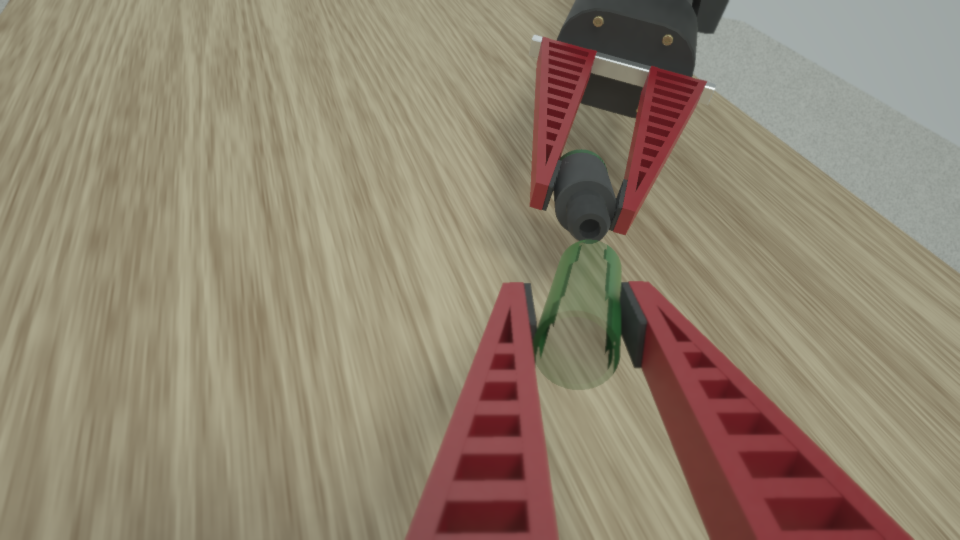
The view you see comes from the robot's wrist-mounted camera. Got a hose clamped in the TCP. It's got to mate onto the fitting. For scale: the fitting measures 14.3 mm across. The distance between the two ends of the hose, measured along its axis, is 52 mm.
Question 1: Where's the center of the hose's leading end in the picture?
(589, 269)

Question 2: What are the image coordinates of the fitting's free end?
(589, 228)

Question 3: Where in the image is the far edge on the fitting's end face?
(592, 243)

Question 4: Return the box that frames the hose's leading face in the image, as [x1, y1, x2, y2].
[558, 239, 621, 298]

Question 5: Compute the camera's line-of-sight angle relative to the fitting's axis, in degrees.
25

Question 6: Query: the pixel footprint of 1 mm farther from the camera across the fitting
2.7

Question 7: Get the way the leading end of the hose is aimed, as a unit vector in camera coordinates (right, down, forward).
[0.21, -0.30, 0.93]

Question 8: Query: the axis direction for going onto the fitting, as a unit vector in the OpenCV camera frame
[0.07, -0.47, 0.88]

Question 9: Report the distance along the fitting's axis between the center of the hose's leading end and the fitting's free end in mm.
35 mm

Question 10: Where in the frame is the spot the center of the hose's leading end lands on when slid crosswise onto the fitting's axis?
(600, 280)

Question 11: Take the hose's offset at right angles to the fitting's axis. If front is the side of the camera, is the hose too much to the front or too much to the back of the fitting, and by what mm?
Too much to the front, 4 mm.

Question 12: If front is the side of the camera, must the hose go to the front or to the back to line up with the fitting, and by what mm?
To the back, 4 mm.

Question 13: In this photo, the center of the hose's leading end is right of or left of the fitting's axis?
Left

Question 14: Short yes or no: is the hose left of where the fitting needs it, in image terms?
Yes

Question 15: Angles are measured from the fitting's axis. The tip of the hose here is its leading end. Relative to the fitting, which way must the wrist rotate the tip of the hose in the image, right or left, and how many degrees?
Left, 6 degrees

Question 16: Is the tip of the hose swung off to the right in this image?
Yes.

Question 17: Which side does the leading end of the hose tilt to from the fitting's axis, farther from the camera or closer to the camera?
Farther

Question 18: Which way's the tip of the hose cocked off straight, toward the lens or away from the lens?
Away
